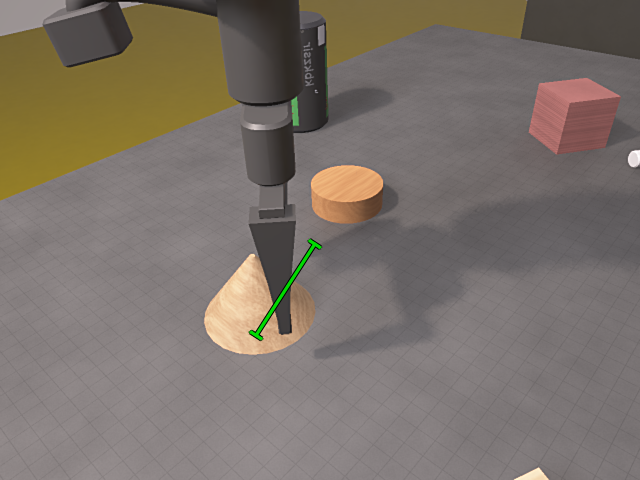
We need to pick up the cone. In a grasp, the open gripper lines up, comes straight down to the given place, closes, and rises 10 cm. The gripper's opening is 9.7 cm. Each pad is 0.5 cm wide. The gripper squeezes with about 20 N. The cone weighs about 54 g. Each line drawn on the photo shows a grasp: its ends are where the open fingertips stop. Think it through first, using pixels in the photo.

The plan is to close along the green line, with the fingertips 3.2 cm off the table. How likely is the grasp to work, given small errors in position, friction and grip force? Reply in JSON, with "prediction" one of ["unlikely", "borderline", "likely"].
Open fingertips: (256, 335) and (314, 244)
Way in: clear.
Between the pads: nothing. They close 0.6 cm to the side of it.
Answer: {"prediction": "unlikely"}
